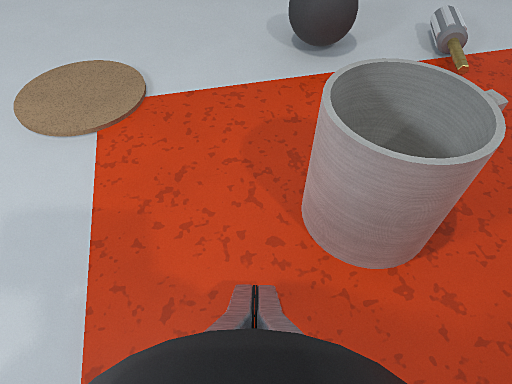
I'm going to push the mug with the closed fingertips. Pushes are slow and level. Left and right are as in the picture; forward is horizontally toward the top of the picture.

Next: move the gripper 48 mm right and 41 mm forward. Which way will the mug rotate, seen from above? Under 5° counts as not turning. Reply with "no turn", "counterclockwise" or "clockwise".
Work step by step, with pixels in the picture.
The push goes from (254, 296) to (340, 225).
In the picture, it goes mostly right.
The center of mass is at (387, 172). Projected to the push's height, it's at (377, 196).
The push's line passes through the center of mass.
Pushing right, through the center of mass, slides it with almost no turn.
Answer: no turn

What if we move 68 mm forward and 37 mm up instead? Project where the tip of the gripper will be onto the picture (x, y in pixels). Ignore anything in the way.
(255, 143)
